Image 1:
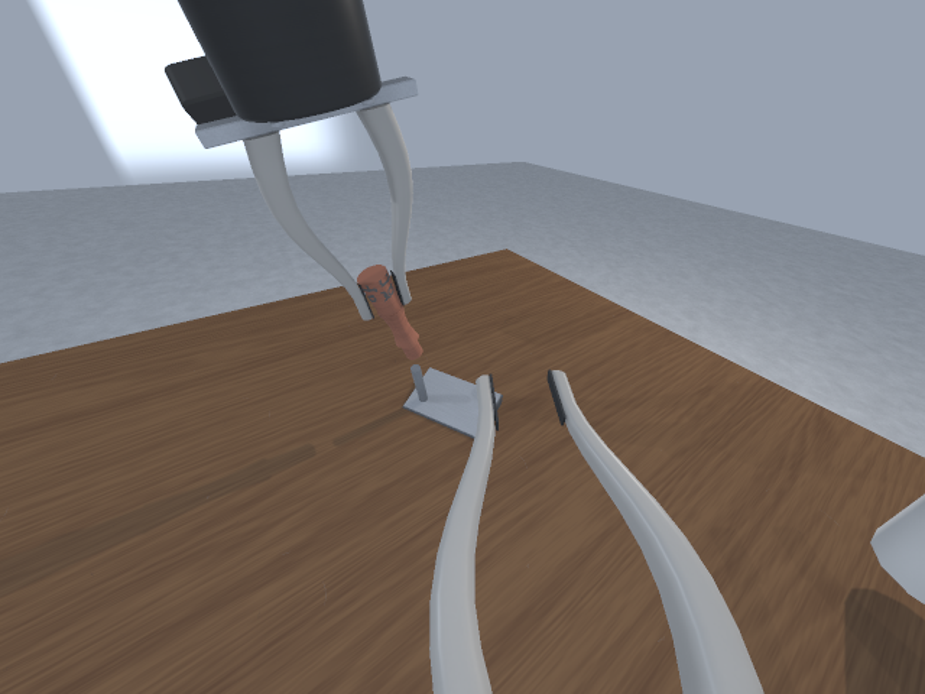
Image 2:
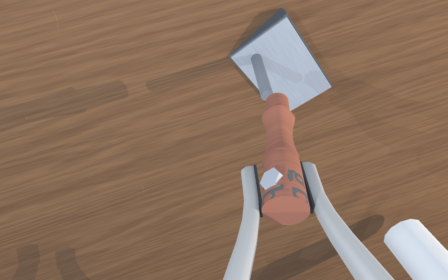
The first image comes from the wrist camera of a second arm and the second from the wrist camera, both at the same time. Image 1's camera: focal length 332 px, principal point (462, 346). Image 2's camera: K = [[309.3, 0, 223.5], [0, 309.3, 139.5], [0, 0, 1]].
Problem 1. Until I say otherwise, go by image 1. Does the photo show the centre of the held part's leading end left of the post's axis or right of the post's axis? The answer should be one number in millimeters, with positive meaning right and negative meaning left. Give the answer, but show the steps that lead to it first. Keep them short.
Leading end at (414, 353), post at (415, 368)
Gap along the axis ≈ 12.2 mm
Pushed straight on, it lands at (417, 362)
Its miss has a component of 3.0 px right
Scale that way ≈ 1.25 px/mm
Offset = 3.0 / 1.25 = 2.4 mm
So: 2.4
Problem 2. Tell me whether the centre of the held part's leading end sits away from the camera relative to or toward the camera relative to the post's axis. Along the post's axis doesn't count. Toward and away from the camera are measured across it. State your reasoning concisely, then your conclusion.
Image 1: leading end at (414, 353), post at (415, 368)
Image 2: leading end at (276, 102), post at (267, 95)
Let g be the gap along the axis, d the offset away from image 1's camera, and s the offset to the right in image 1
s ≈ 2.4 mm
In image 1 it looks 11.5 mm out along the axis: 0.63 g + 0.78 d - 0.01 s = 11.5
In image 2 it looks 5.2 mm out along the axis: 0.63 g - 0.69 d + 0.36 s = 5.2
Solving: g = 12.2 mm, d = 4.9 mm
So: Away
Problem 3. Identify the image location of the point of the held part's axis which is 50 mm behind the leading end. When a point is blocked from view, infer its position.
(389, 307)
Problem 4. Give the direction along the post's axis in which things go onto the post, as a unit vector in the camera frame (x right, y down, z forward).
[0.06, 0.65, 0.75]
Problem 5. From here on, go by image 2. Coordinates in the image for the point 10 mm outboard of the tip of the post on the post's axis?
(270, 105)
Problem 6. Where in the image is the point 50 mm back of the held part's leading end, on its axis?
(281, 162)
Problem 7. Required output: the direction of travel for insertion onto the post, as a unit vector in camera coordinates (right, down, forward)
[-0.08, -0.71, 0.70]
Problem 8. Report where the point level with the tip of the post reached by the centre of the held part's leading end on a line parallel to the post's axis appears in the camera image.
(273, 89)
